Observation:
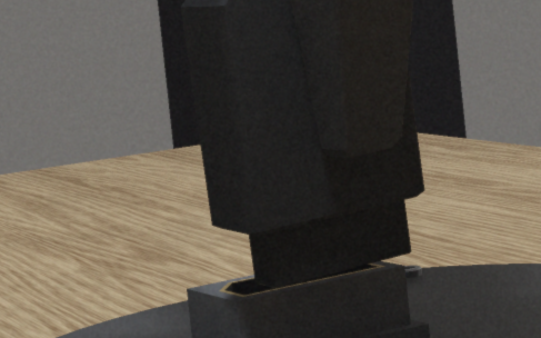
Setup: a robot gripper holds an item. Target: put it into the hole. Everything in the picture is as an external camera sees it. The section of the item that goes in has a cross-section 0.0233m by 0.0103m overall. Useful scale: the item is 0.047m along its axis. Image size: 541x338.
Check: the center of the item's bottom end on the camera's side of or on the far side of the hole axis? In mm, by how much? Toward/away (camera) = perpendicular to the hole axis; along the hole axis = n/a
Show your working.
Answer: Tip at x=327, y=266, hole at x=295, y=277
Gap along the axis ≈ 3.4 mm
Pushed straight in, it lands at x=329, y=289
Its miss has a component of 16.0 px towards the camera
Scale that way ≈ 1.24 px/mm
Offset = 16.0 / 1.24 = 12.9 mm
Answer: Camera's side, 12.9 mm

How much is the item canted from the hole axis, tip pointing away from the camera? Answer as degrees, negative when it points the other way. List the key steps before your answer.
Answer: If it were straight, the item would be seen about 80° from end-on
It's seen about 78° from end-on
Its rear end leans 80 - 78 = 2° towards the camera, so its tip points away from the camera
Answer: 2

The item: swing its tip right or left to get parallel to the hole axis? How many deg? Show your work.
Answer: Tip at x=327, y=266
30 mm back along its center line: x=299, y=66
If it were straight, that would be at x=306, y=64
The difference has a component of 6.5 px left
At about 6.82 px/mm, that's 6.5 / 6.82 = 1.0 mm
Its rear end leans asin(1.0 / 30) = 2° that way, so its tip points right
Answer: Left, 2°

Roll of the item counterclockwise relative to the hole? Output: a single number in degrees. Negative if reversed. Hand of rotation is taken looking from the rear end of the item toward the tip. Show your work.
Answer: Across its tip, its midline runs from x=258, y=284 to x=392, y=249
Matched to the hole, that would run from x=259, y=284 to x=392, y=249
So it's rolled about 0°
Answer: 0
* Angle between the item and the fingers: 0°
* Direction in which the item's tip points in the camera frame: [0.14, 0.99, 0.08]
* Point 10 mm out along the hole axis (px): x=288, y=213
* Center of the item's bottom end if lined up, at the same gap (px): x=293, y=255
